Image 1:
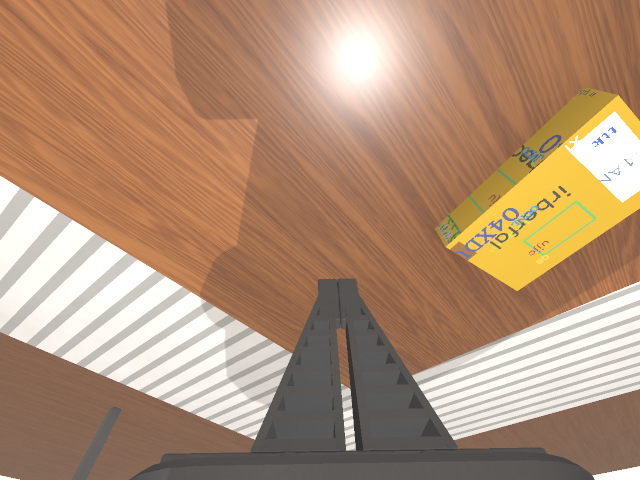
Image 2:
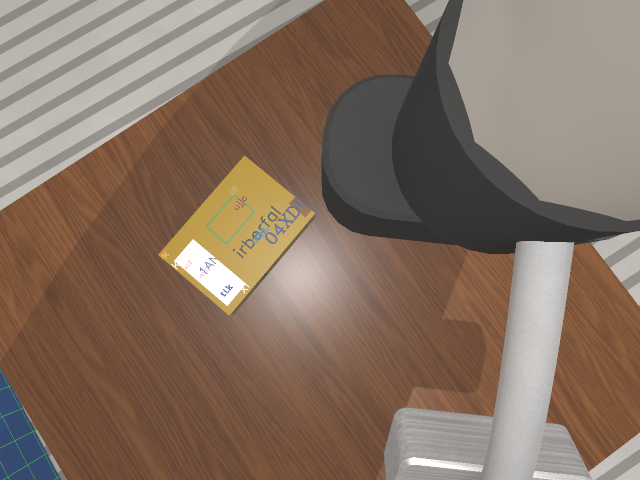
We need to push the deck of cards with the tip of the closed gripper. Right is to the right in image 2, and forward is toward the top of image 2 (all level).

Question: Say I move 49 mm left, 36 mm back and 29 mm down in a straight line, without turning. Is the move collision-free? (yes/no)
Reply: yes
